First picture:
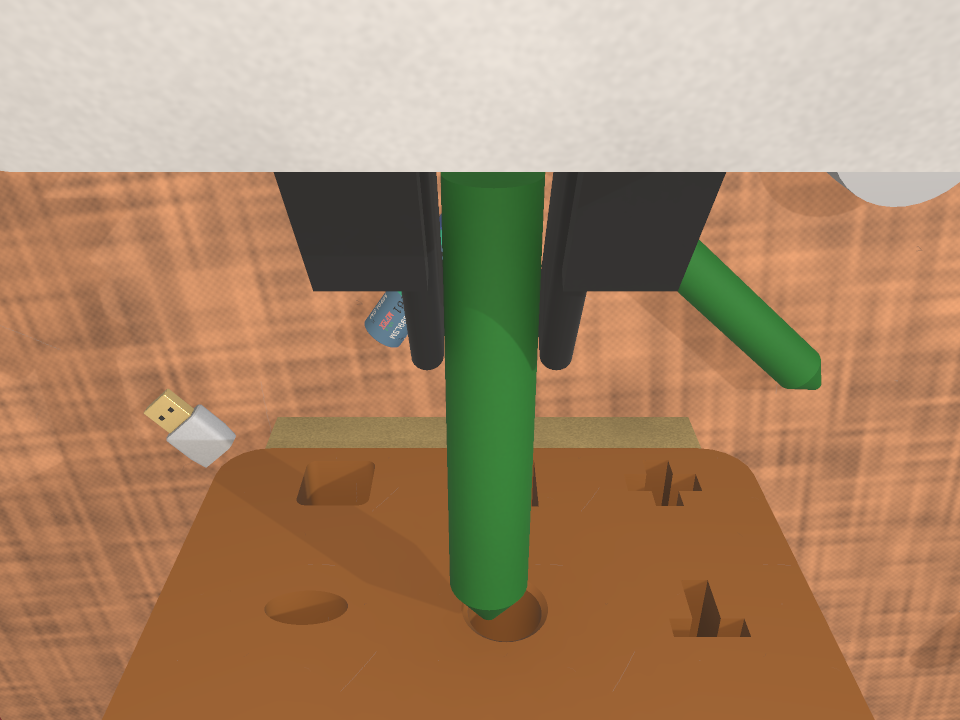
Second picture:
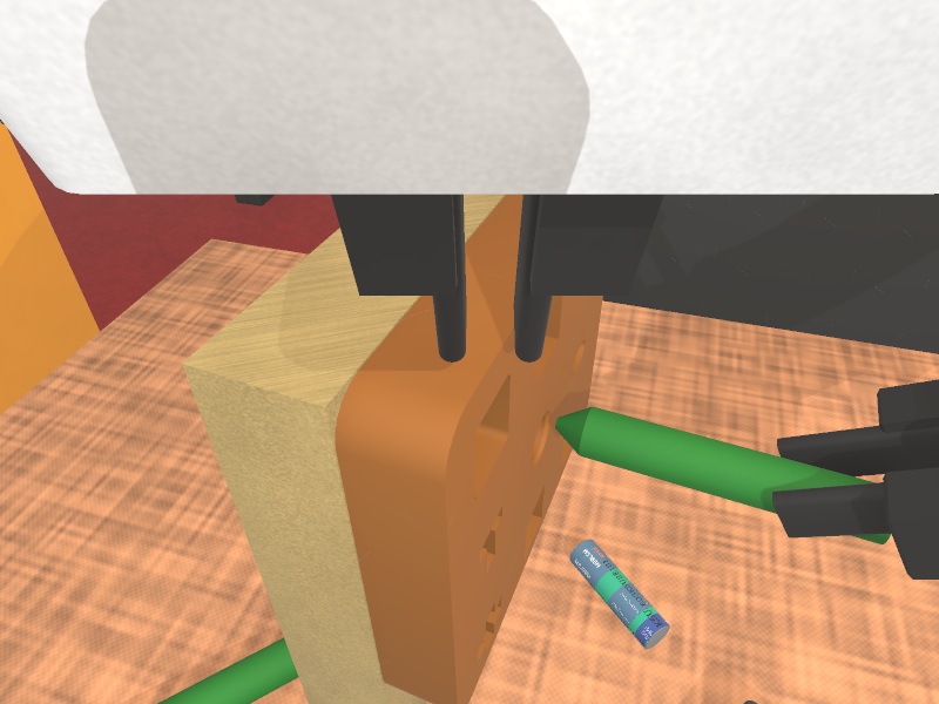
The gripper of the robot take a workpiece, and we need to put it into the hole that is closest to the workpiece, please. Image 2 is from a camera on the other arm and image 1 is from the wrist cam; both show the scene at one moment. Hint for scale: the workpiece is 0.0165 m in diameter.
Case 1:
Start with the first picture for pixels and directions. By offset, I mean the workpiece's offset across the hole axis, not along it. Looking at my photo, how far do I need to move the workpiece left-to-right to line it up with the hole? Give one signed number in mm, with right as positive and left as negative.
+3.6 mm

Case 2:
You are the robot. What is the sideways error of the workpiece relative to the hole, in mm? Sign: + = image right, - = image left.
-3.6 mm

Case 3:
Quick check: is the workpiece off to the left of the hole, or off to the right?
It's off to the left.

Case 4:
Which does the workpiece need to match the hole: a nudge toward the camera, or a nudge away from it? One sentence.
It needs a nudge away from the camera.

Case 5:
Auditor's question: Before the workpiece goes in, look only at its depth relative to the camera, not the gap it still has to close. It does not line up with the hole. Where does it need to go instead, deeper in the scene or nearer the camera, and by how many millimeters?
Deeper in the scene, 5.4 mm
